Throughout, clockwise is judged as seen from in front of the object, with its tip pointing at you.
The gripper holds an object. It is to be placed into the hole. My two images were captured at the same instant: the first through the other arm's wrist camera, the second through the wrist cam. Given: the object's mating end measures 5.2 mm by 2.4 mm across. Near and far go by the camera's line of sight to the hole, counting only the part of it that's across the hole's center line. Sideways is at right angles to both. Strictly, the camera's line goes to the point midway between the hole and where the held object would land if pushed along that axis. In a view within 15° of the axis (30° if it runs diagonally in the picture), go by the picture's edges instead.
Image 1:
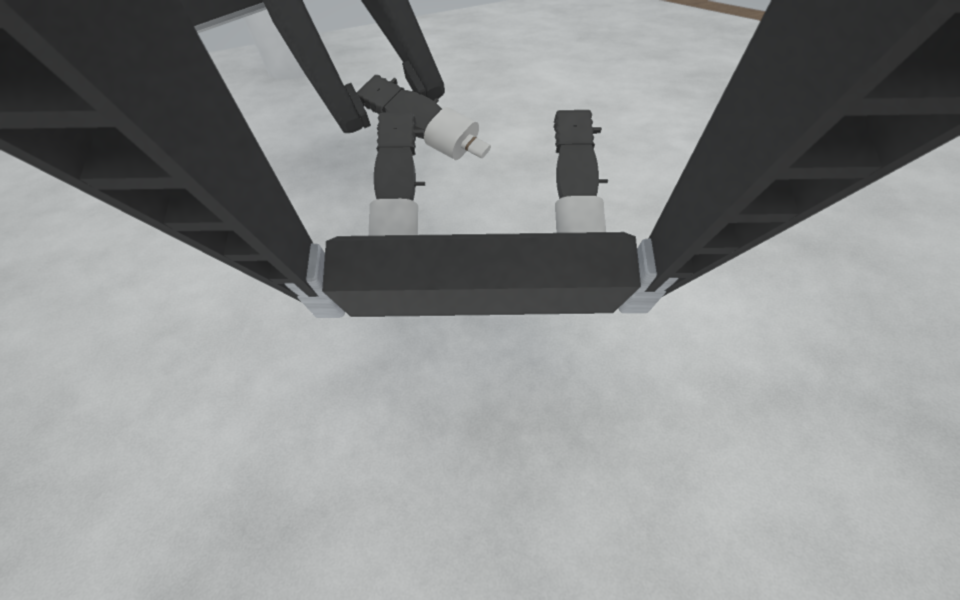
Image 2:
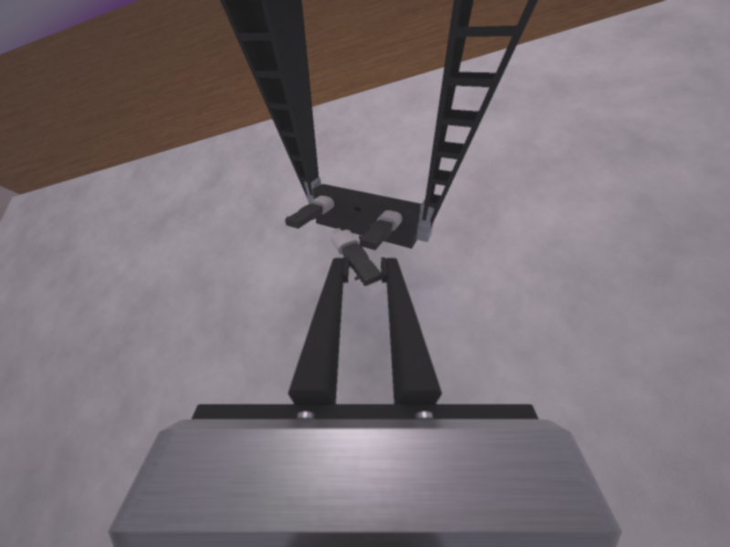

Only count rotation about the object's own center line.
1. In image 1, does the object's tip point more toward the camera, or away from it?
toward
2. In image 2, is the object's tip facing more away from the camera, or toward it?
away
